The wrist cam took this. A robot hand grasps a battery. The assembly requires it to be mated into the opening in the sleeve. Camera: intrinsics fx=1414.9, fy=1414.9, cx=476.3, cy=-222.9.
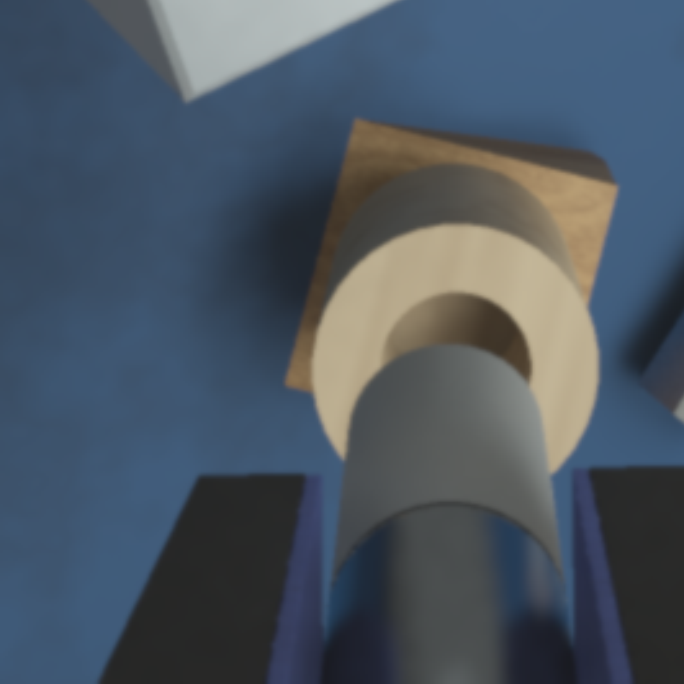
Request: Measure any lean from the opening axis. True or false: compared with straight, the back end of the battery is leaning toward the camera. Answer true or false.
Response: false
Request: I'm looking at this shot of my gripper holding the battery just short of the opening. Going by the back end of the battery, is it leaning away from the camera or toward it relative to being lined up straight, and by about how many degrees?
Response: Away from the camera, 8°
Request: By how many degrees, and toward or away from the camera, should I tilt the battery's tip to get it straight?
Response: 8 degrees, away from the camera.
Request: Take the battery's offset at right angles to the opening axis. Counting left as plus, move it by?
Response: -1 mm
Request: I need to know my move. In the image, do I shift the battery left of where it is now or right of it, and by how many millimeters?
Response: Right of it, 1 mm
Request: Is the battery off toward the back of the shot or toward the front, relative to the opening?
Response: Toward the front
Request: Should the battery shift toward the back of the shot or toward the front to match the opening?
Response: Toward the back
